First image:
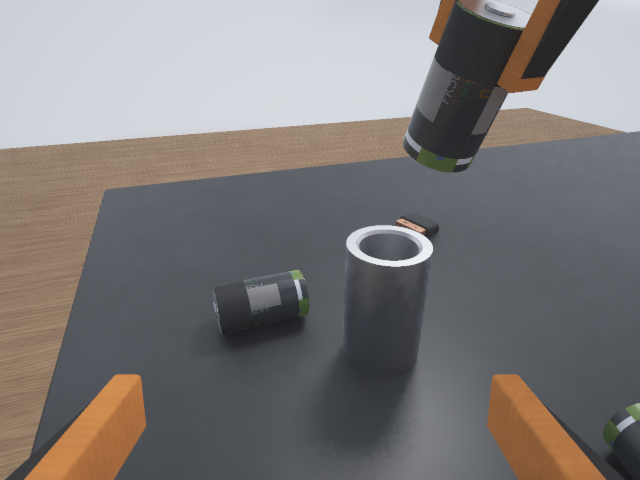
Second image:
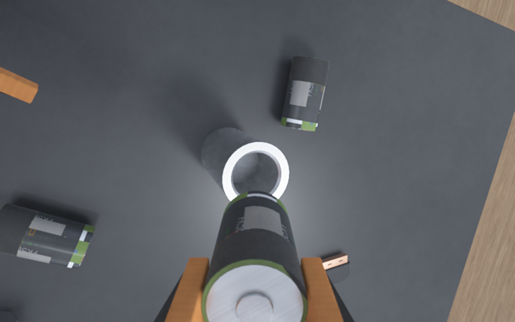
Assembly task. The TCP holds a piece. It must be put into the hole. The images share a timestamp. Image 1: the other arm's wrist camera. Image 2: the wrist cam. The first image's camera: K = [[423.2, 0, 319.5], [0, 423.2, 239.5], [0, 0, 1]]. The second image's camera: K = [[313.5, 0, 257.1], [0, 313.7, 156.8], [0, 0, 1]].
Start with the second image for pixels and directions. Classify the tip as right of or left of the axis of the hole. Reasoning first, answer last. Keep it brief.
Tip at [255, 222], hole at [256, 176]
Gap along the axis ≈ 57.9 mm
Pushed straight in, it lands at [225, 187]
Its miss has a component of 31.3 px left
Scale that way ≈ 1.43 px/mm
Offset = 31.3 / 1.43 = 21.9 mm
Final answer: Left
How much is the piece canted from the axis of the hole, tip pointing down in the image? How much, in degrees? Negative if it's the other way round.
0
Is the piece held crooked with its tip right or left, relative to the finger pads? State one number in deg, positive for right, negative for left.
0
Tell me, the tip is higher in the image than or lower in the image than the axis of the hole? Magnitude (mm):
Lower, 4.7 mm
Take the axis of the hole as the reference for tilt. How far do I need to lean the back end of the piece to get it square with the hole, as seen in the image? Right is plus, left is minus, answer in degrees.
20°
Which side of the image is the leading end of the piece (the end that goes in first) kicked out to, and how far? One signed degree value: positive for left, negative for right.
-20°
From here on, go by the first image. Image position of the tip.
[436, 151]
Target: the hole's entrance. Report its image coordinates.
[389, 244]
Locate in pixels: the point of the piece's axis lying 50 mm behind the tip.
[485, 42]
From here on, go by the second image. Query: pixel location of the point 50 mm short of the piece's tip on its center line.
[254, 285]
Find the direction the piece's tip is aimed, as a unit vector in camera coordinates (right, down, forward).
[0.00, -0.23, 0.97]
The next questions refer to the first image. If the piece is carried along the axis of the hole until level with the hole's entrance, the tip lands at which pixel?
[422, 258]
